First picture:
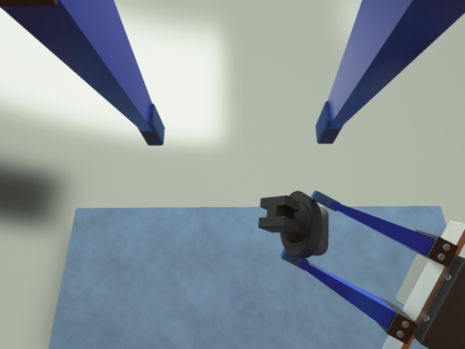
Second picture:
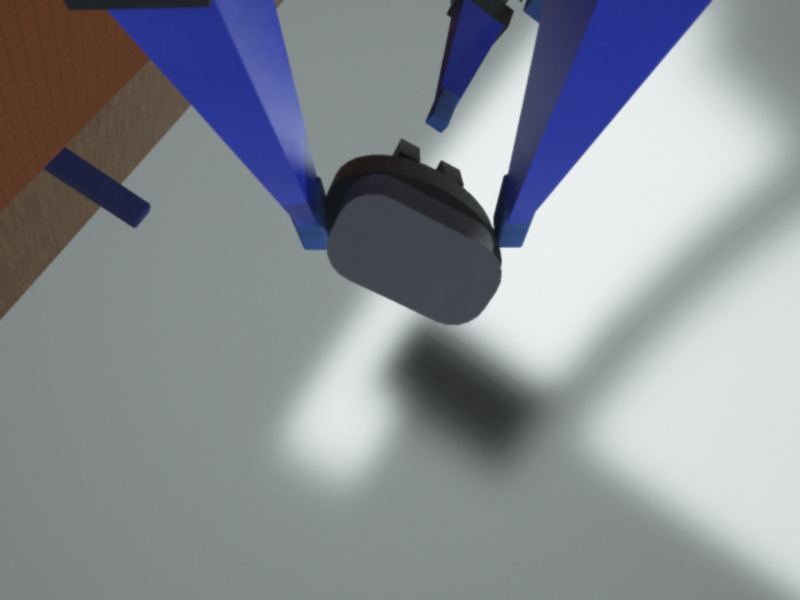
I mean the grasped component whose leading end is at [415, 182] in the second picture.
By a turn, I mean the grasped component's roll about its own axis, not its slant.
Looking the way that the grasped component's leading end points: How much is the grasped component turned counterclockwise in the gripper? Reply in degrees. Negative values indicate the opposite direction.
-29

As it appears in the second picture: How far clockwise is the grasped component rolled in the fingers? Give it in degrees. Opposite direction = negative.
29

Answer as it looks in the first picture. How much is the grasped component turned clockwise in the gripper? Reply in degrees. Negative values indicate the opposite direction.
-29

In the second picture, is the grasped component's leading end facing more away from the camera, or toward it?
Away

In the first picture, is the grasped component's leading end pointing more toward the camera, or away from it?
Toward

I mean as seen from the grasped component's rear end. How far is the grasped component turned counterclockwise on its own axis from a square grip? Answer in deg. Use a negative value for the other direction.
-29
